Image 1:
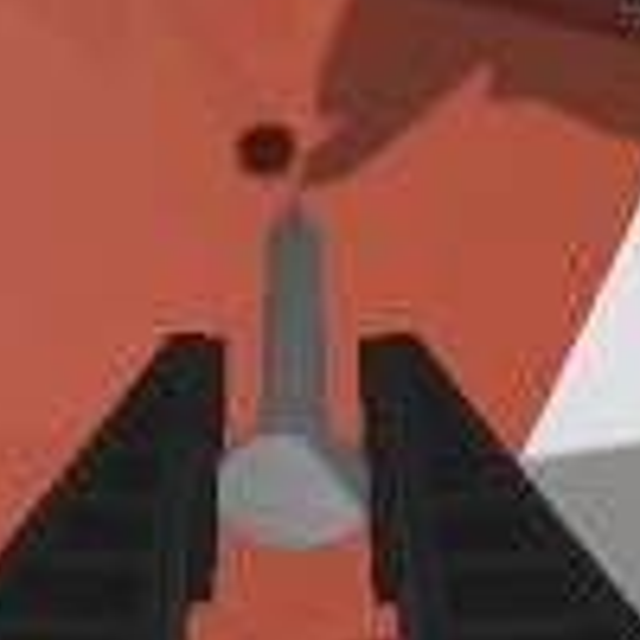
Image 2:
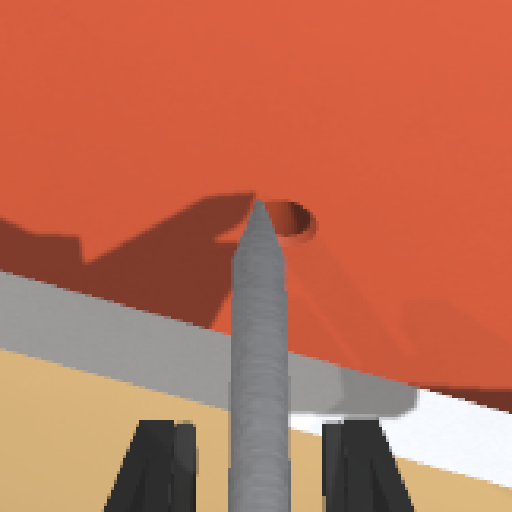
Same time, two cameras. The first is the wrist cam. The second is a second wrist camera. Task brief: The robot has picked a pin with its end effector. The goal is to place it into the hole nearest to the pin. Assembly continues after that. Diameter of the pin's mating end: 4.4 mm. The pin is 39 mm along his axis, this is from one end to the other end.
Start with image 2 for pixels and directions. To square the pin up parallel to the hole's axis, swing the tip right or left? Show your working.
Tip at (259, 202)
20 mm back along its center line: (259, 404)
If it were straight, that would be at (232, 404)
The difference has a component of 26.2 px right
At about 13.62 px/mm, that's 26.2 / 13.62 = 1.9 mm
Its rear end leans asin(1.9 / 20) = 5° that way, so its tip points left
=> right

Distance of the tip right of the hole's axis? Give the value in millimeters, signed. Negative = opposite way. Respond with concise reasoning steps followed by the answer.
Tip at (259, 202), hole at (282, 224)
Gap along the axis ≈ 1.3 mm
Pushed straight in, it lands at (260, 190)
Its miss has a component of 26.1 px left
Scale that way ≈ 11.69 px/mm
Offset = 26.1 / 11.69 = 2.2 mm
=> -2.2

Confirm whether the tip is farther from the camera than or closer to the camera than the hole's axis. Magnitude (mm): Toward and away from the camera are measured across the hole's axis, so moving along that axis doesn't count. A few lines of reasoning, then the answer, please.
Image 2: tip at (259, 202), hole at (282, 224)
Image 1: tip at (293, 199), hole at (269, 151)
Let g be the gap along the axis, d the offset away from image 2's camera, and s the offset to the right in image 2
s ≈ -2.2 mm
In image 2 it looks -1.6 mm out along the axis: 0.75 g + 0.66 d + 0.01 s = -1.6
In image 1 it looks 4.4 mm out along the axis: 0.46 g - 0.86 d - 0.22 s = 4.4
Solving: g = 1.3 mm, d = -3.9 mm
=> closer, 3.9 mm
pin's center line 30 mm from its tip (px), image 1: (293, 409)
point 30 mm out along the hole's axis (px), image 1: (308, 349)
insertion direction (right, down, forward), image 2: [0.10, -0.65, 0.75]
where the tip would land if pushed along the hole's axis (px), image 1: (292, 192)
